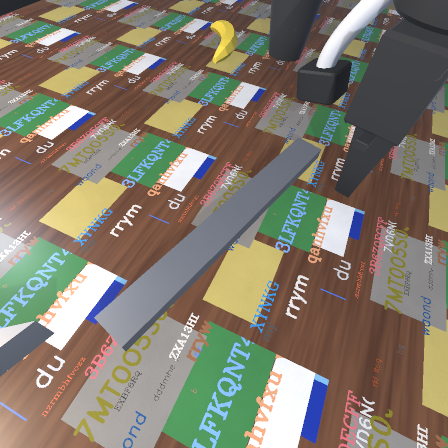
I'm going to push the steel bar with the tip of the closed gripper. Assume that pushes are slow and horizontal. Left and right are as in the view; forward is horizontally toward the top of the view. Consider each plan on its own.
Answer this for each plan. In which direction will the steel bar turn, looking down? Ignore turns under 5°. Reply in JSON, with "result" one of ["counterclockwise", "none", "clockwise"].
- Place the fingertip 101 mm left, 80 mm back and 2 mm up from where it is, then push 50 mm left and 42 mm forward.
{"result": "clockwise"}
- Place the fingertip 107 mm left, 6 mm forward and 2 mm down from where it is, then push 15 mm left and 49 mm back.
{"result": "none"}
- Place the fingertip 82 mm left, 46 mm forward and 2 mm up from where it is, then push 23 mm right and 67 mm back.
{"result": "clockwise"}
